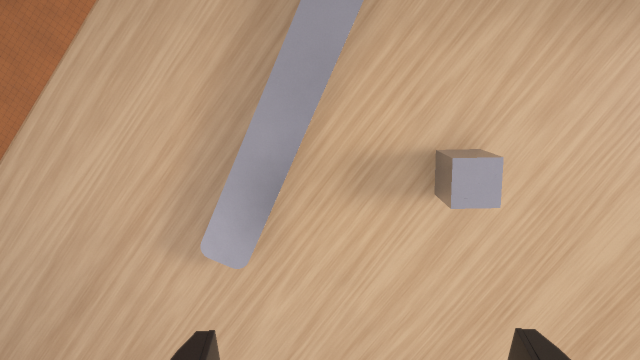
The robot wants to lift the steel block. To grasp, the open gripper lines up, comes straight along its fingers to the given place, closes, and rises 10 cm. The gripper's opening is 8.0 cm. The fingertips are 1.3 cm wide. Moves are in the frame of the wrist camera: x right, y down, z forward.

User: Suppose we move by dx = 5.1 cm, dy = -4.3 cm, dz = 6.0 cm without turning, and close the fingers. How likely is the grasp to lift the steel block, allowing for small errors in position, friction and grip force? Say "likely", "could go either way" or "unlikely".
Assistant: likely
